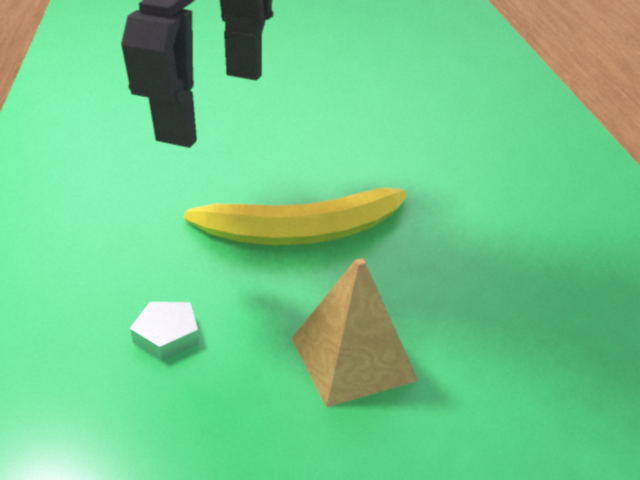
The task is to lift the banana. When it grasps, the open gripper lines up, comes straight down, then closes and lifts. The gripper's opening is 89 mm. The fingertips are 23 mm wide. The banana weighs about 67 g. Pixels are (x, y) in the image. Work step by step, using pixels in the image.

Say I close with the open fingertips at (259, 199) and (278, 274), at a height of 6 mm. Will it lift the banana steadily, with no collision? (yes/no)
Way in: clear.
The fingers overlap it by 18 mm from their tips.
Width at the pads: 32 mm
Once gripped, the pads press on it head-on.
Weight: about 67 g
Center of mass: (304, 218), 27 mm horizontally from the middle of where it's gripped
The pads can hold that.
Answer: yes
